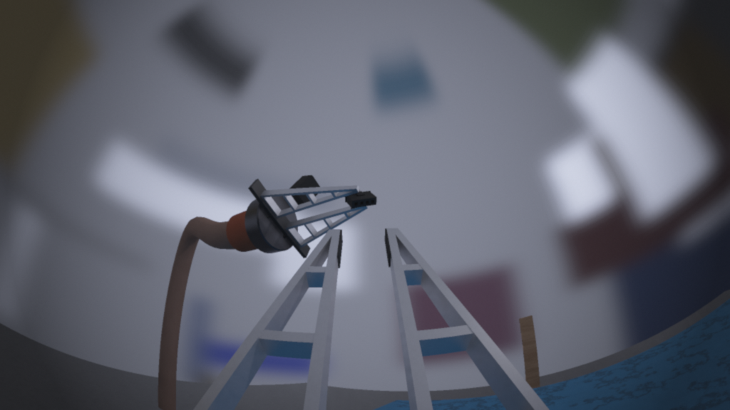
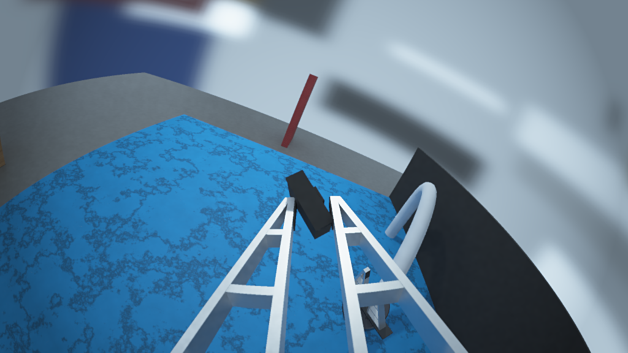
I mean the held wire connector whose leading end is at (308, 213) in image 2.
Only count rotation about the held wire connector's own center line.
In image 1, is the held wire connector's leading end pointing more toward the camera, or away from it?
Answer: Toward

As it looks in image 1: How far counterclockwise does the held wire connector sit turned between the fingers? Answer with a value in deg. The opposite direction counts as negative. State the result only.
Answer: -28

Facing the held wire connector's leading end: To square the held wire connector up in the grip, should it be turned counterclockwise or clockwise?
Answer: Counterclockwise
